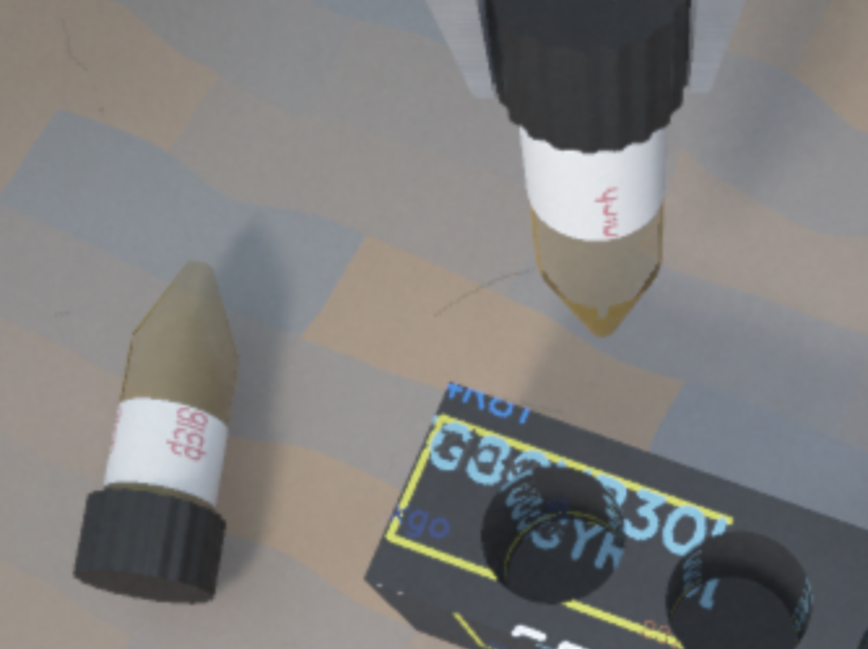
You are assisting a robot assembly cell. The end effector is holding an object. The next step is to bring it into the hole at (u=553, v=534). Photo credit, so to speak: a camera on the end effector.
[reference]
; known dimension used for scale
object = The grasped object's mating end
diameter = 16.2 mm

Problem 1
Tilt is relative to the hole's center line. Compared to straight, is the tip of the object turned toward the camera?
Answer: Yes
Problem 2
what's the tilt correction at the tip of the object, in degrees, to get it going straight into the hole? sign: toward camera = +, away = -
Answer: -9°
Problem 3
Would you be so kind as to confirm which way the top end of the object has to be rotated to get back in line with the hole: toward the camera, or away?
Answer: Toward
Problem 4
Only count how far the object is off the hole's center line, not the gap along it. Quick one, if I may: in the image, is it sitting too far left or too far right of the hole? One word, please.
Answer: right
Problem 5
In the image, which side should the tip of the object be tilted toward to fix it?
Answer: Right
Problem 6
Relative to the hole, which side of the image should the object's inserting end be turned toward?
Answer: Right
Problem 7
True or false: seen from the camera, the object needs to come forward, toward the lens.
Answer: True
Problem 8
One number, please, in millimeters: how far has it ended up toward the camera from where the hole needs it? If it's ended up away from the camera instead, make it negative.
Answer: -27.6 mm
